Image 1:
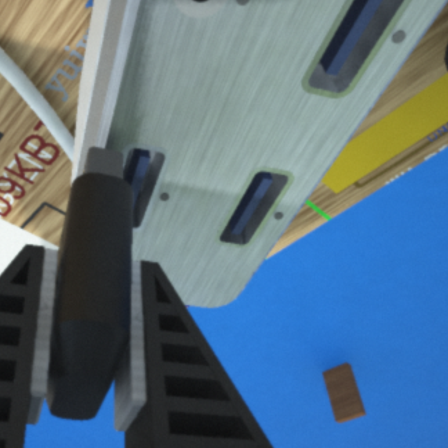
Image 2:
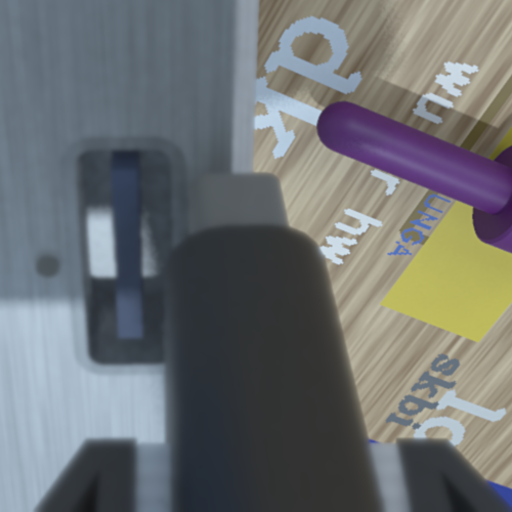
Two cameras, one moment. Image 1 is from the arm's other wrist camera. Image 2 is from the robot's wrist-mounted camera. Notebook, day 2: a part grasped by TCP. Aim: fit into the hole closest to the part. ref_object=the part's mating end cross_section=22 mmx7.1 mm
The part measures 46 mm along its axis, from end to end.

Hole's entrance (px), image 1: (135, 191)
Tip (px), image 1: (96, 189)
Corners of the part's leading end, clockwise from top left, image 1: (89, 144), (125, 152), (102, 228), (71, 222)
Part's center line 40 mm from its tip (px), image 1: (81, 361)
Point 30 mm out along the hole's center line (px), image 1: (138, 307)
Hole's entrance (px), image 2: (127, 264)
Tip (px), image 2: (230, 283)
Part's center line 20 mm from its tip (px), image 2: (254, 465)
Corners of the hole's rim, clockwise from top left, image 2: (73, 149), (171, 148), (174, 364), (88, 365)
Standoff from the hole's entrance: 2.1 mm
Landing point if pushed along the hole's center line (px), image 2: (229, 267)
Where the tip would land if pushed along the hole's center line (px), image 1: (96, 183)
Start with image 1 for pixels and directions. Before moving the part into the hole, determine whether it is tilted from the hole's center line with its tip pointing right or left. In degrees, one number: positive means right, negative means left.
2
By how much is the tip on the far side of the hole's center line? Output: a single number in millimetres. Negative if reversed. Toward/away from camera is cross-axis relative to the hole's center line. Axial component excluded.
-2.3
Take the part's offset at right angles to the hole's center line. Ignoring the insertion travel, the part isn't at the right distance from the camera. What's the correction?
Move it farther from the camera.
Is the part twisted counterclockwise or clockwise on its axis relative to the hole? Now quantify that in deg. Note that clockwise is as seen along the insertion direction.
Clockwise, 1°
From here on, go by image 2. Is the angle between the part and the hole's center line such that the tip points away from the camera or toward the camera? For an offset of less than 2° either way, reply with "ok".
ok
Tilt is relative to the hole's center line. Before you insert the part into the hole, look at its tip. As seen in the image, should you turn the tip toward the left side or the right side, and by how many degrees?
The right side, 2 degrees
